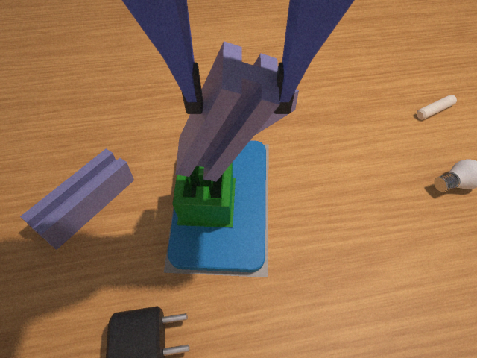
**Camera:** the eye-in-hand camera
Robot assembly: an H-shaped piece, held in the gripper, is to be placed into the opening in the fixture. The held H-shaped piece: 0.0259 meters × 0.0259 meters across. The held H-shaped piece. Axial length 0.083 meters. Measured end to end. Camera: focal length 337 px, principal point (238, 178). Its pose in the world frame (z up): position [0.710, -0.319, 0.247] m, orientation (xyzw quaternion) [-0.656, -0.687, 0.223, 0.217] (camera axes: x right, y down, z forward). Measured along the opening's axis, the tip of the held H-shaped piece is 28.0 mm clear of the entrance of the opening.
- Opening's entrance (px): (203, 180)
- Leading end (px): (197, 159)
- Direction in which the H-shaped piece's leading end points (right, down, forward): [-0.38, 0.39, 0.84]
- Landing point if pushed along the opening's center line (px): (201, 180)
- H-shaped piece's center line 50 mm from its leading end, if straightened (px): (186, 107)
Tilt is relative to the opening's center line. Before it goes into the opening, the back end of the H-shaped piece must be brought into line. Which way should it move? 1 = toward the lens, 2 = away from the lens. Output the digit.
2
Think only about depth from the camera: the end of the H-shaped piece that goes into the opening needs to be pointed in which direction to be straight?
Toward the camera
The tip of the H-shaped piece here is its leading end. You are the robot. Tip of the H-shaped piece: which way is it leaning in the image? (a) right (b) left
b
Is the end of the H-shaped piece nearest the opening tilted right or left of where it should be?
left
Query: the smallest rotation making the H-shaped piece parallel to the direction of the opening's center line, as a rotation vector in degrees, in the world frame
[22, -2, -3]
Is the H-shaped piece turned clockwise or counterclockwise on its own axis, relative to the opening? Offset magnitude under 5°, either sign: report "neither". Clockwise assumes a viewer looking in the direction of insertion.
neither
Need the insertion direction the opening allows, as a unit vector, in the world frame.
[-0.15, 0.00, -0.99]
